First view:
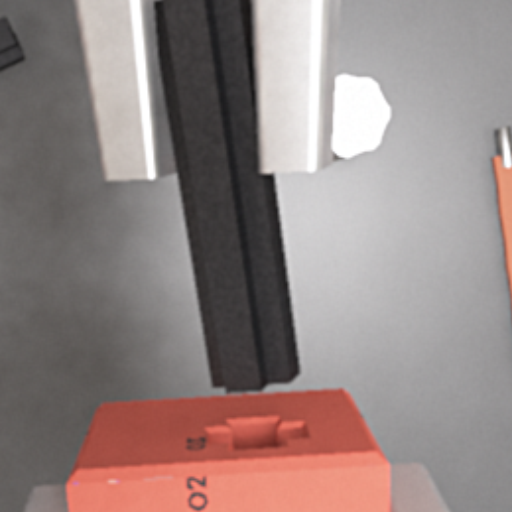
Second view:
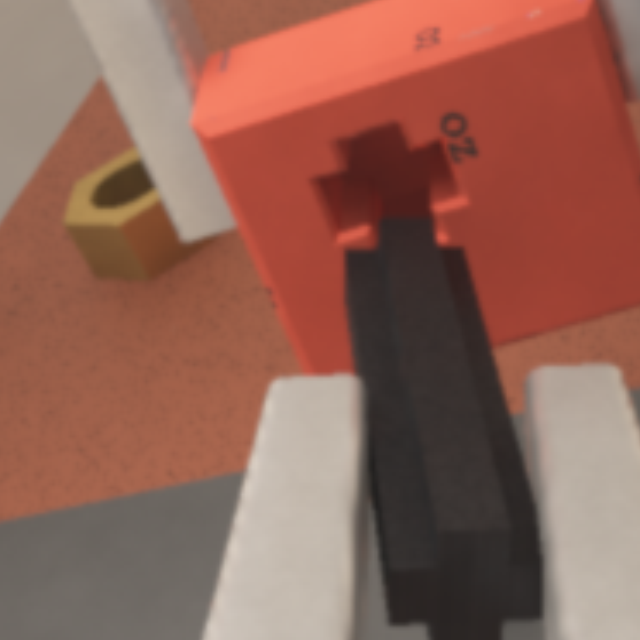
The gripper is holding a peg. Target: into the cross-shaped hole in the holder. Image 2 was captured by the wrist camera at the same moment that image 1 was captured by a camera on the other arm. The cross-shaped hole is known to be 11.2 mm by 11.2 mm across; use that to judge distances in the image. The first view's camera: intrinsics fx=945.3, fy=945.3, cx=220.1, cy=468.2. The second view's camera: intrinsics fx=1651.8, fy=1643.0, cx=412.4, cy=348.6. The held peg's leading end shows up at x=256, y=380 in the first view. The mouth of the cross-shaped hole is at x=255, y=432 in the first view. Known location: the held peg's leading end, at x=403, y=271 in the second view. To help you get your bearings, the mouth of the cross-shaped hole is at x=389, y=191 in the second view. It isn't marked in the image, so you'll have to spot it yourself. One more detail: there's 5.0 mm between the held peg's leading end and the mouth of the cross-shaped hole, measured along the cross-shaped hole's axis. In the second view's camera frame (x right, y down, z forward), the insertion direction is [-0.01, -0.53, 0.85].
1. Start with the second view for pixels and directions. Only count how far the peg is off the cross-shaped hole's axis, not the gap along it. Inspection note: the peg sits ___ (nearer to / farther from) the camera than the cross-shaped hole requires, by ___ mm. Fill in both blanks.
Farther from, 5.1 mm
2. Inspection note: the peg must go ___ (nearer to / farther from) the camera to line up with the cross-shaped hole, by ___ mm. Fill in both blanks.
Nearer to, 5.1 mm
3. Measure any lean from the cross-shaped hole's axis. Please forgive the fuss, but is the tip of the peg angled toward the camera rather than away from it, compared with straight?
No
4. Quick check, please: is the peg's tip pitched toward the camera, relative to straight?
No
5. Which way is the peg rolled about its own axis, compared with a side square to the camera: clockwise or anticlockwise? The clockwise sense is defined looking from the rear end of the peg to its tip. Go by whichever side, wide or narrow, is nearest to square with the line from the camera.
Clockwise
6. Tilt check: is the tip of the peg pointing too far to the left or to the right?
left
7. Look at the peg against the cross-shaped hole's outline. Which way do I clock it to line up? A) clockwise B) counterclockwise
B
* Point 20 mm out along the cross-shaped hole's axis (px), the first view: x=247, y=262
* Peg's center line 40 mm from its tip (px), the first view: x=204, y=26
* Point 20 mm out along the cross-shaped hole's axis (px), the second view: x=389, y=310
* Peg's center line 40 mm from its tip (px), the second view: x=463, y=562
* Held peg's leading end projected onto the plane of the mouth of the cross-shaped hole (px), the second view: x=403, y=243
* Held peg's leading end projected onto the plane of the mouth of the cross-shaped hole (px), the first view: x=258, y=419
